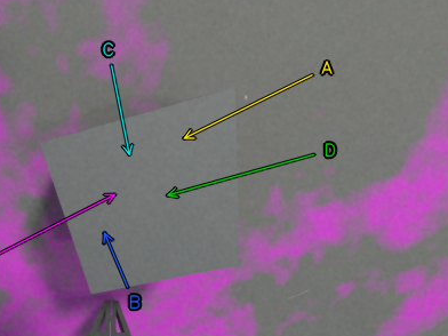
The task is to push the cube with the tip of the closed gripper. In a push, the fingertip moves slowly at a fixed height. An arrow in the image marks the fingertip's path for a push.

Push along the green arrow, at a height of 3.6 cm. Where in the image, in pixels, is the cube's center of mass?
(142, 190)

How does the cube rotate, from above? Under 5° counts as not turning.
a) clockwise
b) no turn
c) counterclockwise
b
